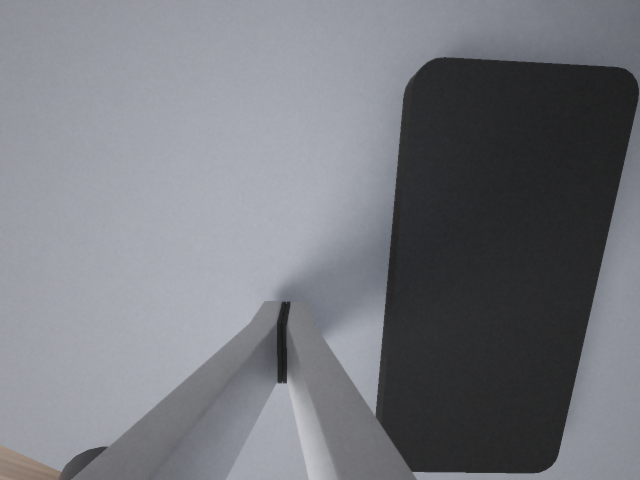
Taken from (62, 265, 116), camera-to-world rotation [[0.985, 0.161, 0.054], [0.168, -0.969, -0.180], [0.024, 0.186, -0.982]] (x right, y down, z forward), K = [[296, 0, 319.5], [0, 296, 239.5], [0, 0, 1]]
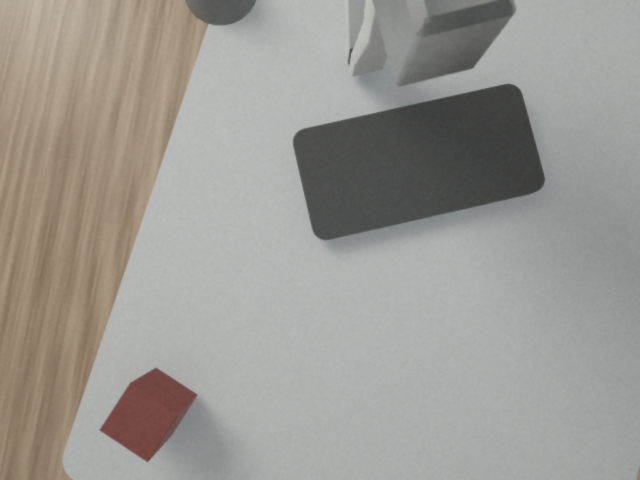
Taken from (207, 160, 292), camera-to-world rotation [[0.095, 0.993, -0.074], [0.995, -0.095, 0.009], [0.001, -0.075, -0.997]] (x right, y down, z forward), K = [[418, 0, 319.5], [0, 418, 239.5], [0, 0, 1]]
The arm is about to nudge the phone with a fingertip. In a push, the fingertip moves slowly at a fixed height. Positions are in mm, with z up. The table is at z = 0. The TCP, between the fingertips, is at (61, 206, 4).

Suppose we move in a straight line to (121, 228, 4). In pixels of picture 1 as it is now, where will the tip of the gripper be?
(442, 301)

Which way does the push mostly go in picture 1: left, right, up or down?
right

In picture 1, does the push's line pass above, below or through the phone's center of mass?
Through it

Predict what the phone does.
It slides along with almost no turn.
